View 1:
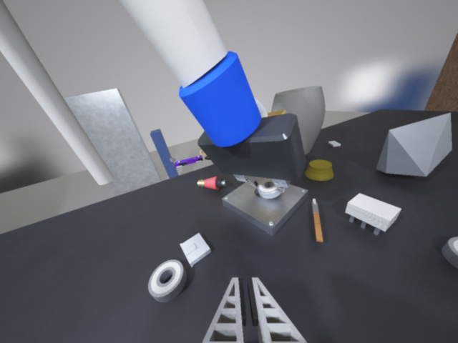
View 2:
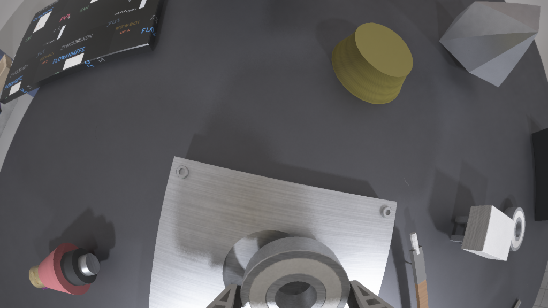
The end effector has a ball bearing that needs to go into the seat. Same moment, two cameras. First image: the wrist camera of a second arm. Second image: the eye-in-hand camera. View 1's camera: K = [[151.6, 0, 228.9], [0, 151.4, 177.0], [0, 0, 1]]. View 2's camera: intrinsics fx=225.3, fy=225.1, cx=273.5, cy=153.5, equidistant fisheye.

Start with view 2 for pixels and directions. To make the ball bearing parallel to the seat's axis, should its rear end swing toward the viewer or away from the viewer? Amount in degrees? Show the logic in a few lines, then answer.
Leading end at (293, 280)
10 mm back along its center line: (295, 295)
If it were straight, that would be at (298, 290)
The difference has a component of 4.1 px away from the viewer
At about 2.56 px/mm, that's 4.1 / 2.56 = 1.6 mm
Its rear end leans asin(1.6 / 10) = 9° that way, so its leading end points toward the viewer
Answer: Toward, 9 deg
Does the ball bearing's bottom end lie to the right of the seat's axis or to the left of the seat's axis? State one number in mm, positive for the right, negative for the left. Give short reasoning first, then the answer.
Leading end at (293, 280), seat at (269, 275)
Gap along the axis ≈ 5.8 mm
Pushed straight in, it lands at (290, 275)
Its miss has a component of 19.7 px to the right
Scale that way ≈ 2.54 px/mm
Offset = 19.7 / 2.54 = 7.8 mm
Answer: 7.8
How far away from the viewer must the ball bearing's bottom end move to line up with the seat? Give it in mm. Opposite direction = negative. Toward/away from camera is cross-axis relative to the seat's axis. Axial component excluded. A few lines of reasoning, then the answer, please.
View 2: leading end at (293, 280), seat at (269, 275)
View 1: leading end at (270, 190), seat at (265, 191)
Let g be the gap along the axis, d the offset away from view 2's camera, and s the offset to the right in view 2
s ≈ 7.7 mm
In view 2 it looks 4.1 mm out along the axis: 0.33 g + 0.94 d - 0.12 s = 4.1
In view 1 it looks 2.0 mm out along the axis: 0.8 g - 0.59 d - 0.09 s = 2.0
Solving: g = 5.8 mm, d = 3.3 mm
Answer: -3.3
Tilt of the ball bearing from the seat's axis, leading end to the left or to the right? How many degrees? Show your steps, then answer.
Leading end at (293, 280)
10 mm back along its center line: (295, 295)
If it were straight, that would be at (298, 290)
The difference has a component of 4.5 px to the left
At about 3.03 px/mm, that's 4.5 / 3.03 = 1.5 mm
Its rear end leans asin(1.5 / 10) = 9° that way, so its leading end points to the right
Answer: Right, 9 deg
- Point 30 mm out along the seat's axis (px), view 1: (264, 175)
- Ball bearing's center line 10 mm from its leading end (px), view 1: (268, 185)
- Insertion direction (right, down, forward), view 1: [0.18, 0.85, 0.50]
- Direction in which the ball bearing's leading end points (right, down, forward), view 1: [0.36, 0.75, 0.56]
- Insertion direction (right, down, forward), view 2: [-0.09, 0.21, 0.97]
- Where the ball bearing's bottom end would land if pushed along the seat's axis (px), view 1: (270, 192)
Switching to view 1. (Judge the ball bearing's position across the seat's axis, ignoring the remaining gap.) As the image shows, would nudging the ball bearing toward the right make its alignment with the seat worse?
Yes
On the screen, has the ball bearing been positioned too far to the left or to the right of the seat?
It has been positioned too far to the right.
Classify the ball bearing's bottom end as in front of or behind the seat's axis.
In front
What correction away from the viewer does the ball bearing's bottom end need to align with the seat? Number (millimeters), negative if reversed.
4.3
